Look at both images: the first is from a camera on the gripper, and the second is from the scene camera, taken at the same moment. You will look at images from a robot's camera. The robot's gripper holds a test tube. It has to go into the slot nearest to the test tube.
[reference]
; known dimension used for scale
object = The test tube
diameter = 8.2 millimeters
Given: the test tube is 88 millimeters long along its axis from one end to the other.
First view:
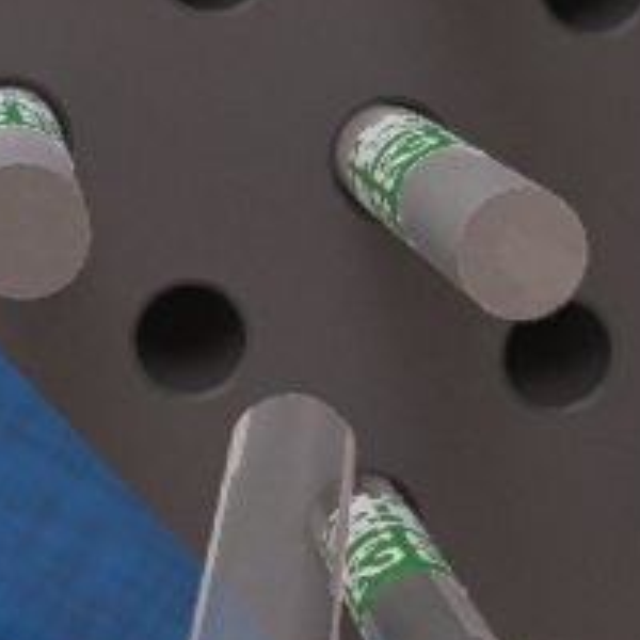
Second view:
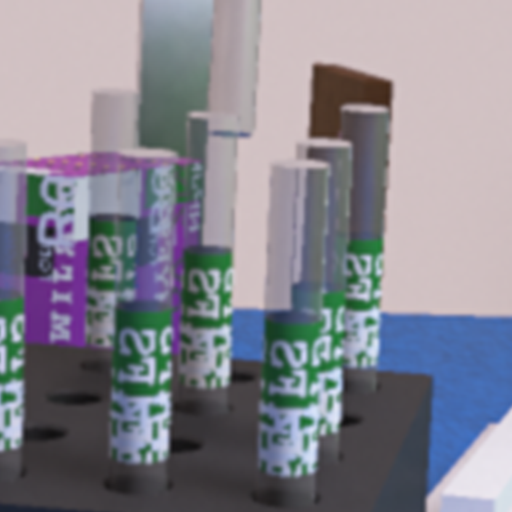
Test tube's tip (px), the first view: (294, 445)
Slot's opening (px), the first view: (191, 341)
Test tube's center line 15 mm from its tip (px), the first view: (277, 555)
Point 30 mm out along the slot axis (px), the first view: (229, 422)
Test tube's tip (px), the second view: (229, 134)
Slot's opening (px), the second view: (229, 375)
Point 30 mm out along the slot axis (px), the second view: (236, 207)
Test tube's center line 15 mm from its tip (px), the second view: (235, 47)
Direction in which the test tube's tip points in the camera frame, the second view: [-0.05, 0.99, -0.10]
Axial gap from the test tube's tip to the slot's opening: 43.0 mm
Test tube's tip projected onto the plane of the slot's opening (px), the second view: (220, 379)
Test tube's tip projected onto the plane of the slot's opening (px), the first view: (226, 324)
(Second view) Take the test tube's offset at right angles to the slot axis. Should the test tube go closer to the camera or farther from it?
Farther
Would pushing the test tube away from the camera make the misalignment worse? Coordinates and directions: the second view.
No
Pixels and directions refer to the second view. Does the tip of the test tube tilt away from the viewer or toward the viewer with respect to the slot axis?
Toward
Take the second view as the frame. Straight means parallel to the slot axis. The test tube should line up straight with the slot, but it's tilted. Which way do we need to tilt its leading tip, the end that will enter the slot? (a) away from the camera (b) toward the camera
a
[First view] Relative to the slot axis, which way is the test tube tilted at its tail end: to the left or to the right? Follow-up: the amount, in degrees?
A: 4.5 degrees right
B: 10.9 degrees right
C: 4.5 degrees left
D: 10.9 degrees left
D
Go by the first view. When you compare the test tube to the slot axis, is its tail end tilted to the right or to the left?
Left
